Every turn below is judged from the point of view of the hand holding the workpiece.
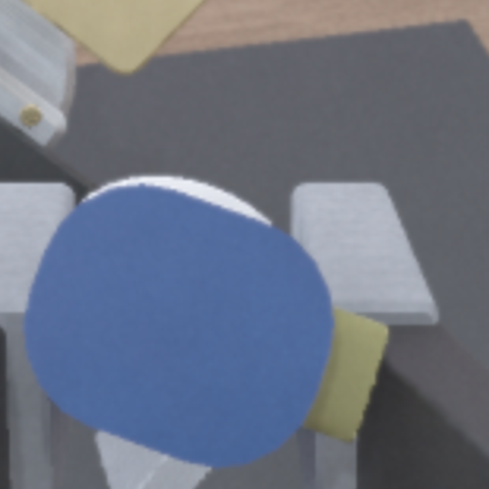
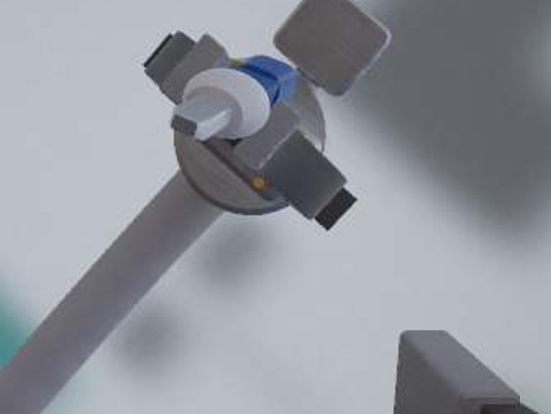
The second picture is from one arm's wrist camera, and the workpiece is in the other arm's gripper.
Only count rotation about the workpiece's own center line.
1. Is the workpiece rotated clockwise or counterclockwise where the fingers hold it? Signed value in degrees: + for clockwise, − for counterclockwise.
20
